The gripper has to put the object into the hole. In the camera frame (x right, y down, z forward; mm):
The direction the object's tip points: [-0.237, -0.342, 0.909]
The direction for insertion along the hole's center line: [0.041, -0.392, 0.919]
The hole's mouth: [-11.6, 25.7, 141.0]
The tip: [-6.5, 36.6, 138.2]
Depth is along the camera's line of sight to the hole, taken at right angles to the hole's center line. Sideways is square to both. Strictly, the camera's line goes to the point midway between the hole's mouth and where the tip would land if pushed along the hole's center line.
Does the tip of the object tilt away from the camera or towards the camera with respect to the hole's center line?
Away

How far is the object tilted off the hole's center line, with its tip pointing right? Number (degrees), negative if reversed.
-15

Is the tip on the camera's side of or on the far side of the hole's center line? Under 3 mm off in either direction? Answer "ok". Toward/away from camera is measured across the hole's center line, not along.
Far side

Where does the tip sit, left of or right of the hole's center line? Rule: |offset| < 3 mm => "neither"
Right
